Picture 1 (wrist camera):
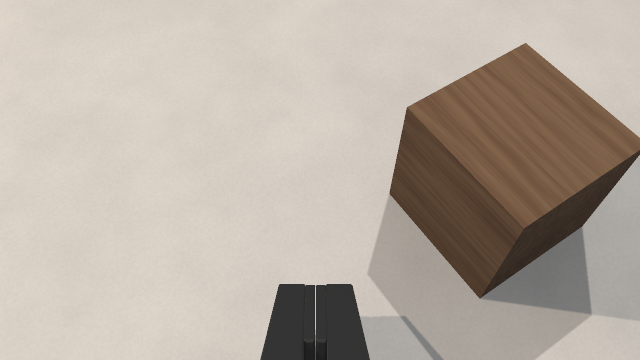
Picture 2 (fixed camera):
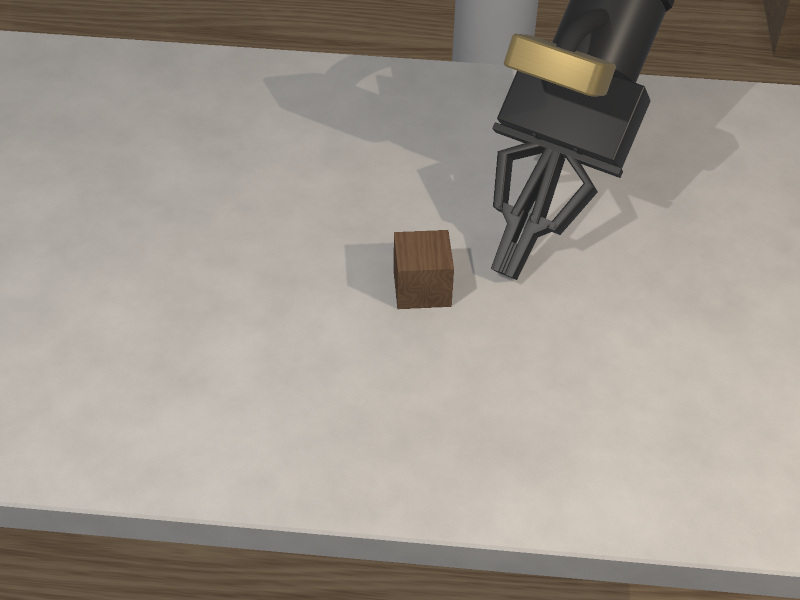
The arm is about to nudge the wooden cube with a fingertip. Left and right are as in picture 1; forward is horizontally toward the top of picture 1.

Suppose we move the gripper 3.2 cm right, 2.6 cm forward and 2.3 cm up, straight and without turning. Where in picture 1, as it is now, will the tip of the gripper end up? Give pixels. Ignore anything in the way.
[447, 177]

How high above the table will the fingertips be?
3.3 cm

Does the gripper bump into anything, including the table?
Yes
